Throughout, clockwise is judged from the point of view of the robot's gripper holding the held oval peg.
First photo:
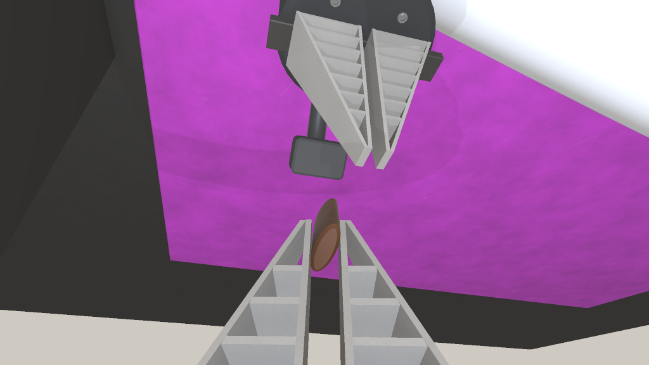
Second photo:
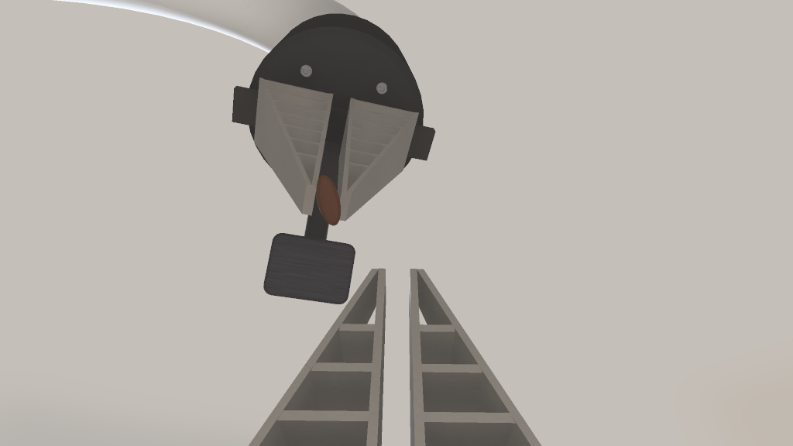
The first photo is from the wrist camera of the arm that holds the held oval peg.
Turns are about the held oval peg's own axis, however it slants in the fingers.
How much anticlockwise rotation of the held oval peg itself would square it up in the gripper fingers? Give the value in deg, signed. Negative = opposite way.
23
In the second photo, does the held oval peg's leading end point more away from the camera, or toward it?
Toward
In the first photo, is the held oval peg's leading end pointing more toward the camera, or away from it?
Away
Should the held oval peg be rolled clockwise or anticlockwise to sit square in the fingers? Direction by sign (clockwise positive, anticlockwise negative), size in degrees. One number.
-23
